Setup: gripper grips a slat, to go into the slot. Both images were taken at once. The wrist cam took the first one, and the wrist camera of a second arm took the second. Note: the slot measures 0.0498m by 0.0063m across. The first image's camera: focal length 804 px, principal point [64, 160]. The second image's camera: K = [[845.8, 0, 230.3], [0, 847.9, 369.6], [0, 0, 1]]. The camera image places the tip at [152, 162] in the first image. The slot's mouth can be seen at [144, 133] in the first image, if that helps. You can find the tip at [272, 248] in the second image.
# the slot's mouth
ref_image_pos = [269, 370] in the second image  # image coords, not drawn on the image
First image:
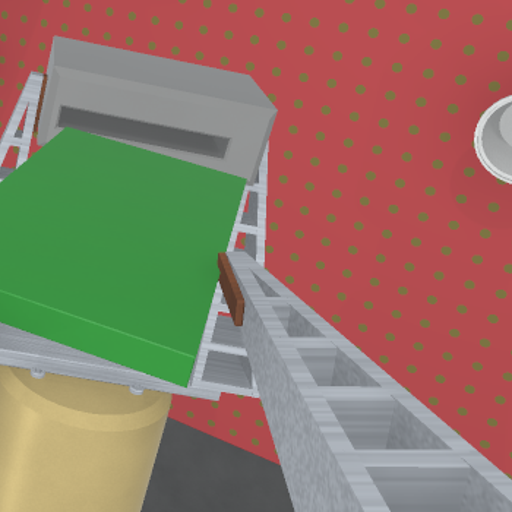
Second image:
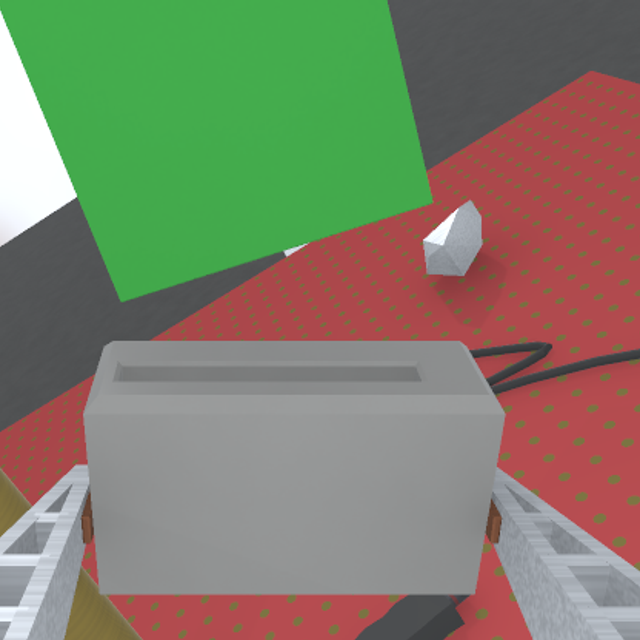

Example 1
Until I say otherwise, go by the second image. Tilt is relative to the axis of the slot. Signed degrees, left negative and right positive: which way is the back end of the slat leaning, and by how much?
-18°

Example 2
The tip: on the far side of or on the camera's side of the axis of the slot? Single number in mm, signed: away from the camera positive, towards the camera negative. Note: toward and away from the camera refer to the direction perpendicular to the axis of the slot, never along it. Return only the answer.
-0.2

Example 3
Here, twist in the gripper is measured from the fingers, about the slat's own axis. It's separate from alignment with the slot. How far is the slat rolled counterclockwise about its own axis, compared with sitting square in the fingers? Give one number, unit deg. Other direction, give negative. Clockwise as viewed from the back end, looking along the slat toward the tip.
-11
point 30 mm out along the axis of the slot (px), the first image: [156, 174]
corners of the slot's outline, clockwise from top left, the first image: [61, 107], [230, 140], [224, 159], [57, 127]
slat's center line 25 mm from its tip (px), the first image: [131, 192]
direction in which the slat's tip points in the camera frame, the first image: [0.29, -0.28, 0.91]
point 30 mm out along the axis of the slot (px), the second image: [273, 192]
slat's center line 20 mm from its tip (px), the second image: [231, 122]
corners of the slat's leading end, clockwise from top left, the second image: [125, 289], [424, 193], [433, 203], [121, 303]
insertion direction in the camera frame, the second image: [0.00, 0.89, 0.46]
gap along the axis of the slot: 21.2 mm
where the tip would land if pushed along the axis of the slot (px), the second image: [269, 371]
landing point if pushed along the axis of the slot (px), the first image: [144, 134]
